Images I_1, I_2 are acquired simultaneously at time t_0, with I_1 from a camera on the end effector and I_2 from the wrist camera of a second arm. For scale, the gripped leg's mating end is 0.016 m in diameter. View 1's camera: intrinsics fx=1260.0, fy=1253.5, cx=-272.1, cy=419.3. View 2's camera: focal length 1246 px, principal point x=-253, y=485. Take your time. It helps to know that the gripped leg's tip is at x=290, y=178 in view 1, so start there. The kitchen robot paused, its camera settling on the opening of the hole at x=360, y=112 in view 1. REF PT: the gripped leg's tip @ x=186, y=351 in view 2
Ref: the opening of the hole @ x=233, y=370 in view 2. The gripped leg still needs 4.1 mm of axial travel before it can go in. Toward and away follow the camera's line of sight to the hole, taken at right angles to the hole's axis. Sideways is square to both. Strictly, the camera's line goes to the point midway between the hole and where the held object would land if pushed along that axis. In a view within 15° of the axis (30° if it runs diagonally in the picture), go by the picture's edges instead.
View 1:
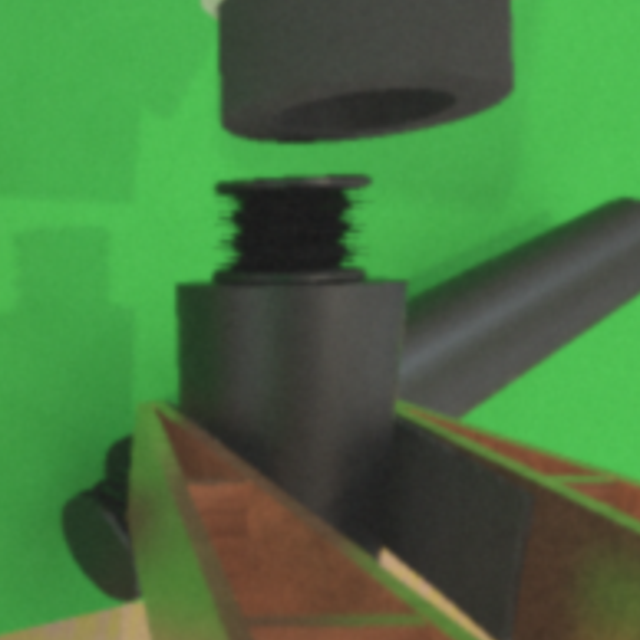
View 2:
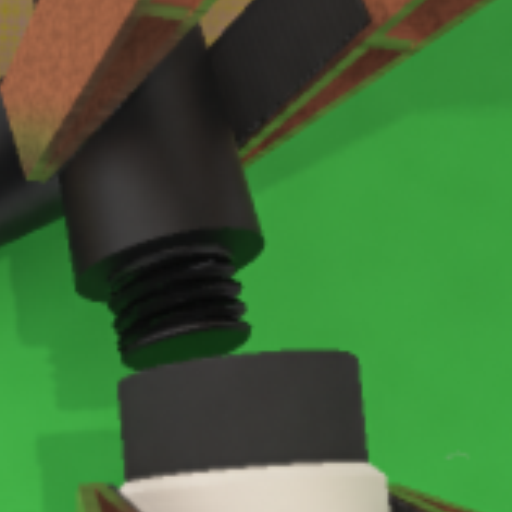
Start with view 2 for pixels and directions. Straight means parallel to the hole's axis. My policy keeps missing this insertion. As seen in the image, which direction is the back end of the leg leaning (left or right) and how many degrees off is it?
Left, 6.8 degrees
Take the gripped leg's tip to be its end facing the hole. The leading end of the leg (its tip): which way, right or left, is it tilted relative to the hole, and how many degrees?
Right, 6.8°
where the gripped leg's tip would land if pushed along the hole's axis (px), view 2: x=188, y=385
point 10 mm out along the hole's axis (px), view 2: x=225, y=282
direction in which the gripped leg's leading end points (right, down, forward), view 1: [-0.03, -0.99, -0.14]
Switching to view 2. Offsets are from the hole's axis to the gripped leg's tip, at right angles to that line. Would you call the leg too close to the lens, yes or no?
No
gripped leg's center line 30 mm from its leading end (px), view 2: x=137, y=127
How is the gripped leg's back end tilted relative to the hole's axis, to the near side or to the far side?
far side
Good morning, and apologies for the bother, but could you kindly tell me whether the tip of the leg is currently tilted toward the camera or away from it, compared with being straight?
Toward
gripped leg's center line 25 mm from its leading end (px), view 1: x=283, y=411
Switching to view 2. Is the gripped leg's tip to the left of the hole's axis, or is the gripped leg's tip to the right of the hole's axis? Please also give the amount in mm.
left, 5.0 mm
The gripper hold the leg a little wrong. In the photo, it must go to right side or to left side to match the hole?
Right side
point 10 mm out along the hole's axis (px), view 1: x=363, y=214
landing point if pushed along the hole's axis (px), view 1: x=289, y=139
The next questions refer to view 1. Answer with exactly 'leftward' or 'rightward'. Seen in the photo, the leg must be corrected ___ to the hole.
rightward
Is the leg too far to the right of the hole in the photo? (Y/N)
N
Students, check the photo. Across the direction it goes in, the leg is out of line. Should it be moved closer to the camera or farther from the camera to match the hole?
Closer
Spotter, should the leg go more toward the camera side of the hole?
Yes
